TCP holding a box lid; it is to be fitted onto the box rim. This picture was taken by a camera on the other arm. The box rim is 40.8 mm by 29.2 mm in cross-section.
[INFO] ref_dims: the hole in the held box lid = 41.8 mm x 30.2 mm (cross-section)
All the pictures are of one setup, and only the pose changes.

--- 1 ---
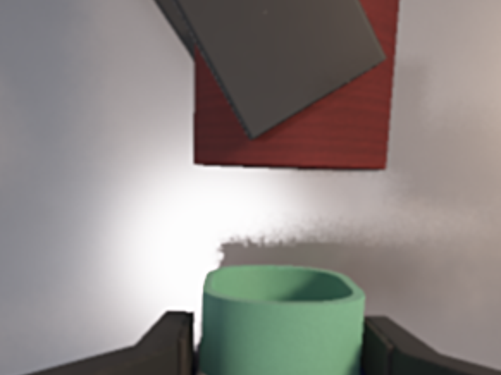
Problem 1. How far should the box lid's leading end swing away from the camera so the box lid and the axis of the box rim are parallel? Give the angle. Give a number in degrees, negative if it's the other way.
0

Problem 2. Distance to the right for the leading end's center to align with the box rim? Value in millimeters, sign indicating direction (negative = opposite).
0.0

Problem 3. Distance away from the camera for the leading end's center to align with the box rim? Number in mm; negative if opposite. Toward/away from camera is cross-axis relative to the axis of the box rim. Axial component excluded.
0.0

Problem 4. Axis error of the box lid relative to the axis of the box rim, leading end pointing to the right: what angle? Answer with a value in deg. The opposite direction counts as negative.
0
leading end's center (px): [284, 168]
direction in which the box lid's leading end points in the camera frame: [-0.03, 0.98, 0.19]

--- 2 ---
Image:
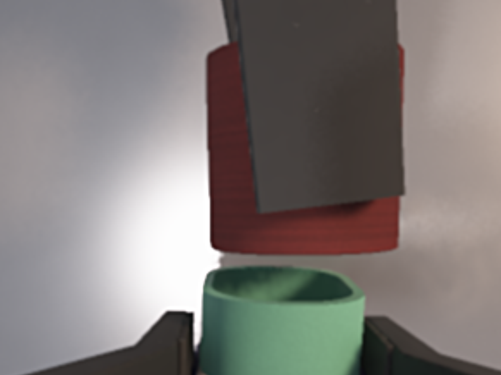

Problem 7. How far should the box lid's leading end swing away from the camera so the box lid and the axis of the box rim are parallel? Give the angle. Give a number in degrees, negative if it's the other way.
2

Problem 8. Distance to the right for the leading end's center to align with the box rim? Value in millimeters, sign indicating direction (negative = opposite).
-3.1

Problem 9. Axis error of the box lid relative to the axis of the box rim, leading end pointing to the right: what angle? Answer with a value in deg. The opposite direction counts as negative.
3
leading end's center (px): [297, 244]
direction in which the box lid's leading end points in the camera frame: [0.01, 0.99, 0.15]

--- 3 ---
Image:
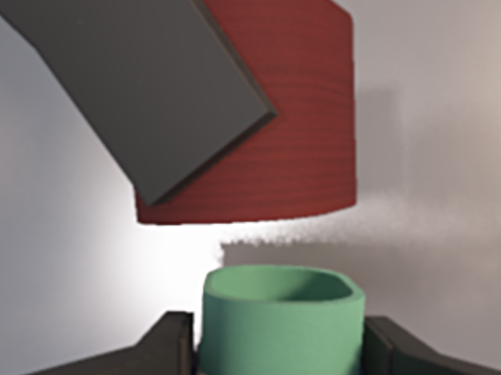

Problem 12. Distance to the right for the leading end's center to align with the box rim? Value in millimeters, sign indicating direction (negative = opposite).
5.5

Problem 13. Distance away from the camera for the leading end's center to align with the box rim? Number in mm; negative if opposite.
5.6

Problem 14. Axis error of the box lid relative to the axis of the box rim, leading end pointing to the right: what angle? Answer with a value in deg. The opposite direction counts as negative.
5
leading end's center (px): [252, 213]
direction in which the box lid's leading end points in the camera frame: [0.06, 0.98, 0.19]
